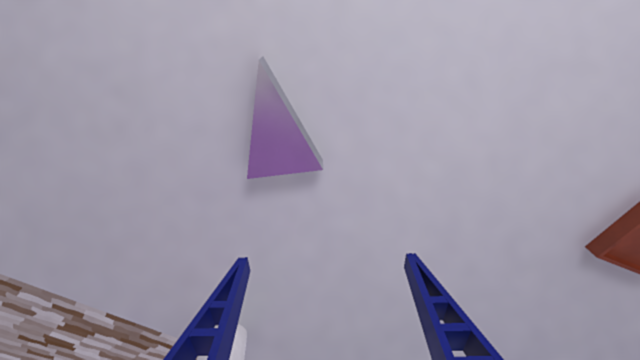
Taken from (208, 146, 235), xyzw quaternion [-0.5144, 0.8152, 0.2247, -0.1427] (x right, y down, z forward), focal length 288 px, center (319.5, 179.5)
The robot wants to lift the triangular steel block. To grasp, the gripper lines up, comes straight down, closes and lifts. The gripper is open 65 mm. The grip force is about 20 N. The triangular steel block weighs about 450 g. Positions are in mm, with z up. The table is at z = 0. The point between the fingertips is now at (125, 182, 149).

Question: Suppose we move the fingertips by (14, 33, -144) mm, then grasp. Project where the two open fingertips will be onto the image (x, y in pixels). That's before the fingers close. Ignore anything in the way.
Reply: (243, 136) and (319, 134)

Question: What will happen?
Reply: It's held firmly, and lifts cleanly.
